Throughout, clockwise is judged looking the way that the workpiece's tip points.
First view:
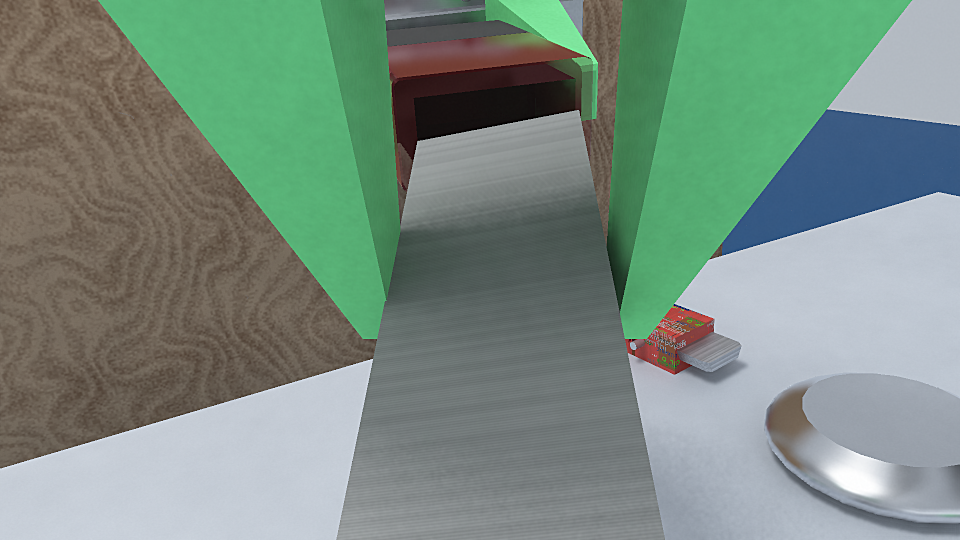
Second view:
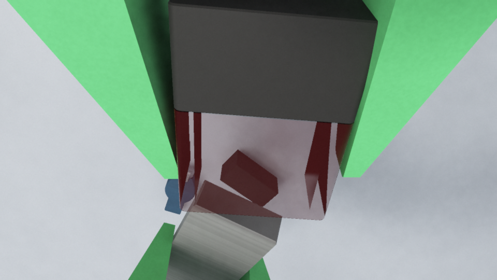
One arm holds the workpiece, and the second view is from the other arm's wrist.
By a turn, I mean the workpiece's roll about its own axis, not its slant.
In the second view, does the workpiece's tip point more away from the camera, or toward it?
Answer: Toward

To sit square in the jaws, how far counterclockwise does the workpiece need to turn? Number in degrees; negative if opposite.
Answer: -11

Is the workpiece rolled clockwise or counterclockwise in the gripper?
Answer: Counterclockwise
